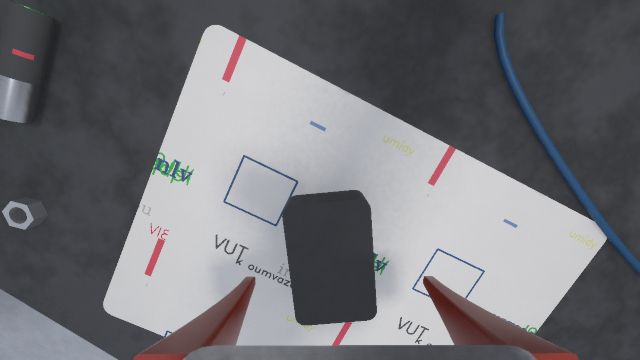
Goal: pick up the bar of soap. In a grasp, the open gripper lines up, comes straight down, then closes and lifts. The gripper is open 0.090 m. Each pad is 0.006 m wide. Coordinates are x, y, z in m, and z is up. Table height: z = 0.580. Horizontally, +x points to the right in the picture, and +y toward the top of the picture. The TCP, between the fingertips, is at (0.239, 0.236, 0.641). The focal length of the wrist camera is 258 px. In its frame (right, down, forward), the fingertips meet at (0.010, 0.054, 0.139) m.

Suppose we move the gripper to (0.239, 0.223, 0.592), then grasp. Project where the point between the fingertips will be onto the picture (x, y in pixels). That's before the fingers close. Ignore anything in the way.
(333, 258)

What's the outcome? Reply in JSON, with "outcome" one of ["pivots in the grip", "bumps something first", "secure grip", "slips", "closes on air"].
{"outcome": "secure grip"}
